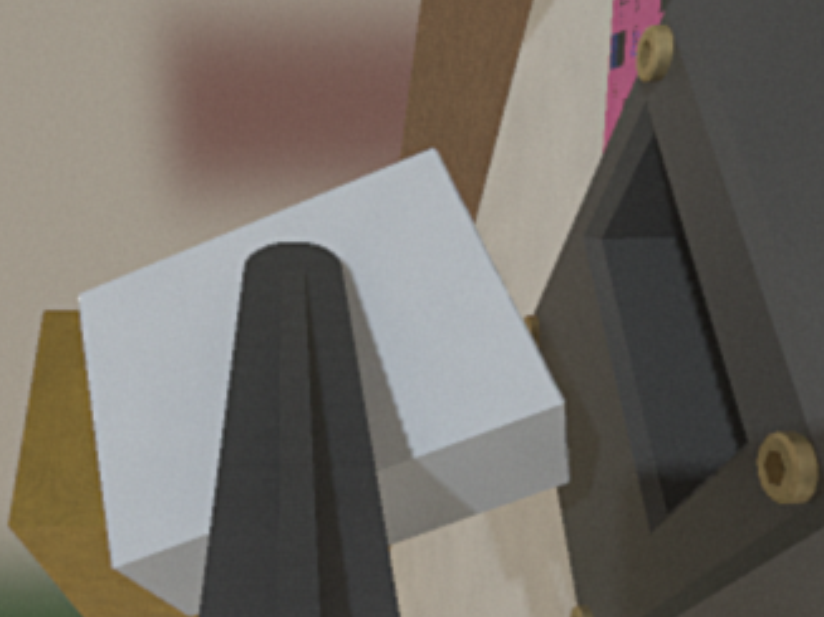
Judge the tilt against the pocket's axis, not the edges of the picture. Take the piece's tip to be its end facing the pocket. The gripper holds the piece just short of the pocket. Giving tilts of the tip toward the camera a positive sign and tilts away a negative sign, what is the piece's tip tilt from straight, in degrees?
+6°
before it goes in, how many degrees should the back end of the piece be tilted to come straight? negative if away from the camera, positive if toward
+6°
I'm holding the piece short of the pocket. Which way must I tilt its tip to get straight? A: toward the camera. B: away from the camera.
B
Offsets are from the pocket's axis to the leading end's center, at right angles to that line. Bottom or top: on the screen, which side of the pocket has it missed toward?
top
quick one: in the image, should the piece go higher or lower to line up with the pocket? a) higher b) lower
b
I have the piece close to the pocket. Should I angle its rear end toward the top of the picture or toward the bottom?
Top
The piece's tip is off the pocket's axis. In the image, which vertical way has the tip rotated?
Up
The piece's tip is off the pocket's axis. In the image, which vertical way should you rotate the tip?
Down
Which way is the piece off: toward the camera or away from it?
Away from the camera, 3 mm.
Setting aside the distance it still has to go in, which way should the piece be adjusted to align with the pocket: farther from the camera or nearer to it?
Nearer
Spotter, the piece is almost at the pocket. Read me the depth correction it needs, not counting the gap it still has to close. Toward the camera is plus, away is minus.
+3 mm
